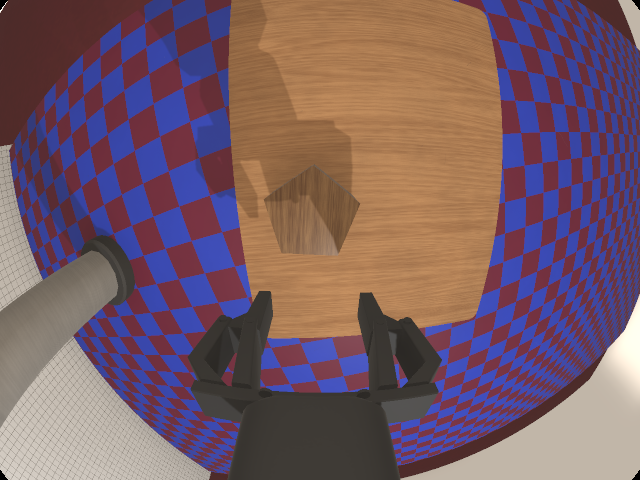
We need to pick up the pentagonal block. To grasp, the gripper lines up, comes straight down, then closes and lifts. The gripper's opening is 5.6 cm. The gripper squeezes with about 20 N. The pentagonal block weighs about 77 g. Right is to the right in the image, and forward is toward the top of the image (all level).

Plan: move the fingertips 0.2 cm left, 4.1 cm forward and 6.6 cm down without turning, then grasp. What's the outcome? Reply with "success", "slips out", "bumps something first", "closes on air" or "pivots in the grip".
bumps something first

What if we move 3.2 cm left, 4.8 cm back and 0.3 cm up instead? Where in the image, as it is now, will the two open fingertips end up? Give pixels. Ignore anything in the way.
[237, 355] and [310, 360]

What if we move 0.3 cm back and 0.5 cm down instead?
[273, 302] and [356, 303]

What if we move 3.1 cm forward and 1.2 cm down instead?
[271, 252] and [358, 253]

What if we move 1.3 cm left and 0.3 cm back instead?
[253, 306] and [338, 309]
